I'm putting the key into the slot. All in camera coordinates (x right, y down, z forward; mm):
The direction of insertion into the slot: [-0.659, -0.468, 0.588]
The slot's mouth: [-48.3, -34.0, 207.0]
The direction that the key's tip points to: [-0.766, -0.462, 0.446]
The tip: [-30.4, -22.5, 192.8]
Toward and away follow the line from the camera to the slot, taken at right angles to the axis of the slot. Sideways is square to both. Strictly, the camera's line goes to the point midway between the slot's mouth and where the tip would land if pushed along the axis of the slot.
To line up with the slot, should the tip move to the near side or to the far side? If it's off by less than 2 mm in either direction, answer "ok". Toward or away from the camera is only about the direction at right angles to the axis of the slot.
ok
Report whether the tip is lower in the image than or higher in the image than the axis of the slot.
higher
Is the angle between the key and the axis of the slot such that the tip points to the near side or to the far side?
near side
